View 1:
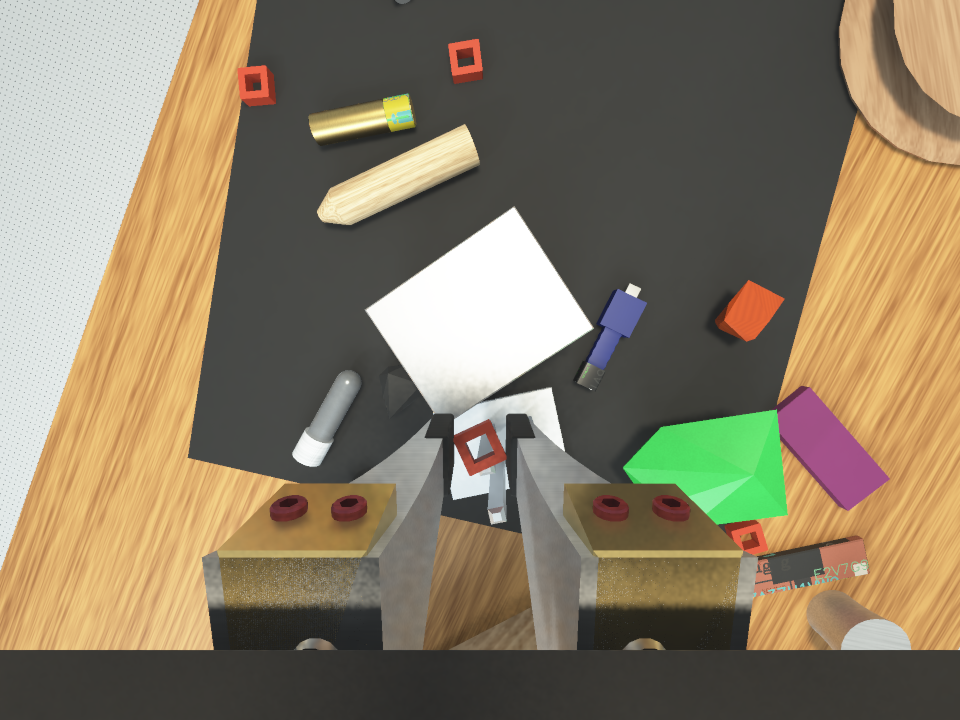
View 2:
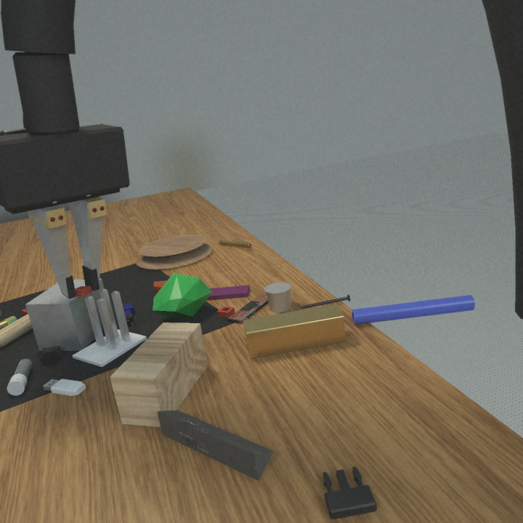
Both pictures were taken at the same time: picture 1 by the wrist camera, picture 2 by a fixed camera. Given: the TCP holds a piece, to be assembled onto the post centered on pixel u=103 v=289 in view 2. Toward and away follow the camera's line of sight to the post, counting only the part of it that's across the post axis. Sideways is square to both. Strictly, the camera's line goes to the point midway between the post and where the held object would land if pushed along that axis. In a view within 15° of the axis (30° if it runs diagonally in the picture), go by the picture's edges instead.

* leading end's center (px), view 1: (479, 445)
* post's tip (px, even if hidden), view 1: (536, 458)
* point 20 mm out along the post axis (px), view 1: (542, 477)
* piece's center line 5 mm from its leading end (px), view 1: (479, 447)
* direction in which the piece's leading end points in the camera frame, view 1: [-0.01, 0.01, 1.00]
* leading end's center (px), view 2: (82, 294)
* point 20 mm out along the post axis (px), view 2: (98, 272)
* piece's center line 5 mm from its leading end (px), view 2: (81, 290)
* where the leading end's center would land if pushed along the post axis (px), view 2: (82, 295)
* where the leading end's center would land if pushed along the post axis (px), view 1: (479, 444)
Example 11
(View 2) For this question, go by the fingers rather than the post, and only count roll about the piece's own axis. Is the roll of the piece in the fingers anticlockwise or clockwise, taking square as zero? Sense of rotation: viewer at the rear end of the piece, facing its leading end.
anticlockwise
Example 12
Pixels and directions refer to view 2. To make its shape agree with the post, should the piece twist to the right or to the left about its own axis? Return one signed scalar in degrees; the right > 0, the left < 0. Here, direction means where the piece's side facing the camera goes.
-12
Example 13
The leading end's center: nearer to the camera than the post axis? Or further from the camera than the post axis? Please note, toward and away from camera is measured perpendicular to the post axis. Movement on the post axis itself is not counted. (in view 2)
nearer
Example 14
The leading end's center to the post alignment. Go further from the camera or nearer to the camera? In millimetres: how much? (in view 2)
further, 3 mm
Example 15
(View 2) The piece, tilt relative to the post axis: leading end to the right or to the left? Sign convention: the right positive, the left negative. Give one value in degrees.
-1
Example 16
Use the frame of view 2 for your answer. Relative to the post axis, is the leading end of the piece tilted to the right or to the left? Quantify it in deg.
left, 1°
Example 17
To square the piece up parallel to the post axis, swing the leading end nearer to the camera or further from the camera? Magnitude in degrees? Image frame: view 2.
further, 6°
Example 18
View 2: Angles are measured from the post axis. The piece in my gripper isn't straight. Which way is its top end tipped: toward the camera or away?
Away from the camera.
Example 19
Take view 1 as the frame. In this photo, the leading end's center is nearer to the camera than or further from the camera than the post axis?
nearer
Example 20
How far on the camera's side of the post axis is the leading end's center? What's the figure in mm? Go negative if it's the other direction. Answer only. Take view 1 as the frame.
+6
